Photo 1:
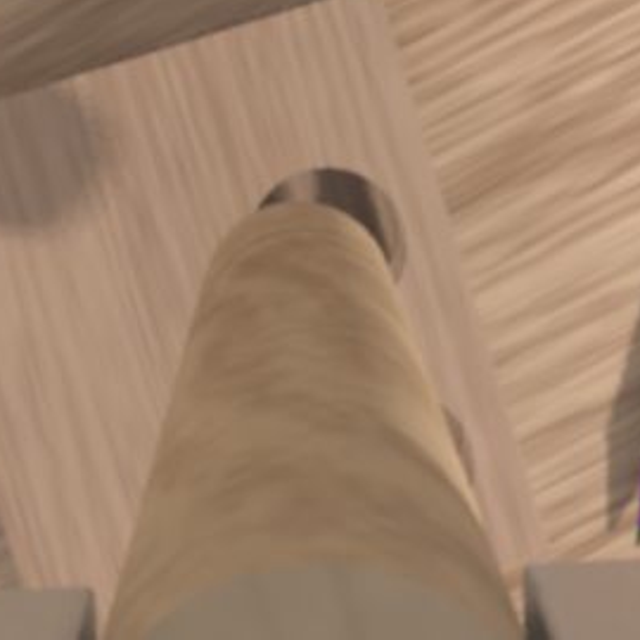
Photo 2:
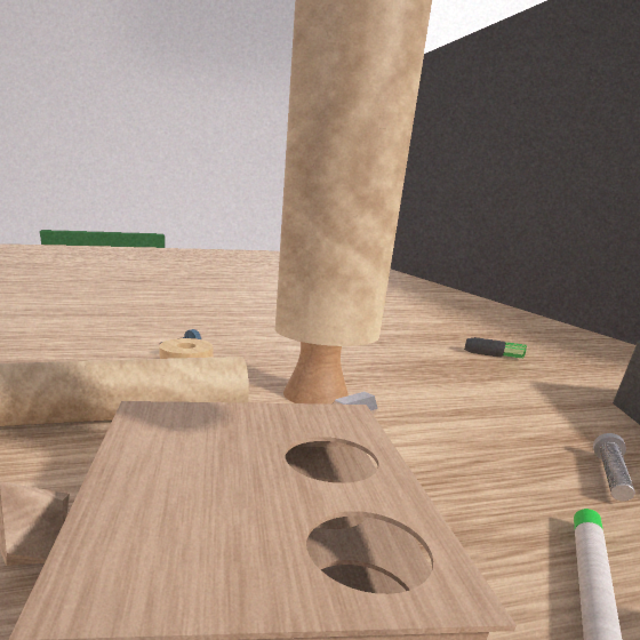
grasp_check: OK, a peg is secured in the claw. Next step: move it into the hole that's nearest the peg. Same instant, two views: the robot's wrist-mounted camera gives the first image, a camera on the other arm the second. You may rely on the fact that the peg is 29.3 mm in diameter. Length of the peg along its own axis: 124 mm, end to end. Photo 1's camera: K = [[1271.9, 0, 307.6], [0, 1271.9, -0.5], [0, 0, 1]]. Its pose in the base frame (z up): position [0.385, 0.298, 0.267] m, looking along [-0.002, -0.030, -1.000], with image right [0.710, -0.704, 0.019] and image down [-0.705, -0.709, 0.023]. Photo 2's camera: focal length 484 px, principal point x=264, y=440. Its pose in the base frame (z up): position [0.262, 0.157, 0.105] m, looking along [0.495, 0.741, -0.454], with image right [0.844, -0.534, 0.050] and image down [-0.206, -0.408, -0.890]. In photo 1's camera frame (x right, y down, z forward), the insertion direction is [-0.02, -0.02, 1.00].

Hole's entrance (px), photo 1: x=326, y=246
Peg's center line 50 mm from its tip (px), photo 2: x=349, y=122

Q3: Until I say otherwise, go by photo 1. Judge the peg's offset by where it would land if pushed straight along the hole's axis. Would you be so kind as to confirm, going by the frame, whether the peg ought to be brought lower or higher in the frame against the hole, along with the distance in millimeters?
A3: Lower, 0.9 mm

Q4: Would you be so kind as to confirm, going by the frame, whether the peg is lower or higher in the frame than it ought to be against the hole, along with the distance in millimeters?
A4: Higher, 0.9 mm

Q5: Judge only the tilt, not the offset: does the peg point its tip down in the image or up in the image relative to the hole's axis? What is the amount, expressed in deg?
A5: Down, 1 deg
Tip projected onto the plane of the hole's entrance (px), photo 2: x=313, y=453
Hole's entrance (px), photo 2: x=331, y=458
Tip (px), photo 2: x=326, y=332
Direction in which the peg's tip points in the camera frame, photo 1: [-0.02, -0.01, 1.00]
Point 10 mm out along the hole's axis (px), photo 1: x=328, y=258
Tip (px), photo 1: x=297, y=295
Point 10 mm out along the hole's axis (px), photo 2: x=335, y=429
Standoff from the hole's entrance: 39.3 mm
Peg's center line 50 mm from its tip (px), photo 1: x=301, y=399
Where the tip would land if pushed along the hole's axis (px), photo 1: x=295, y=241
